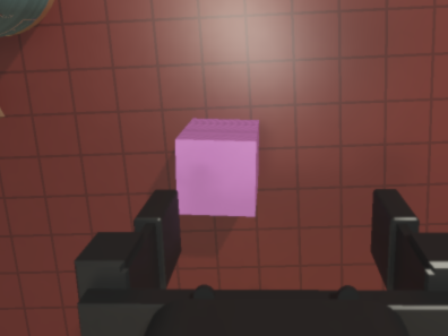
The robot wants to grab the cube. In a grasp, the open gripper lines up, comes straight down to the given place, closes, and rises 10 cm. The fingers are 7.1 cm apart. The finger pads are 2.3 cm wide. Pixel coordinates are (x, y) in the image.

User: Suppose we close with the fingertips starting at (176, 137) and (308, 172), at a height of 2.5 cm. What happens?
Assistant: It's held firmly, and lifts cleanly.
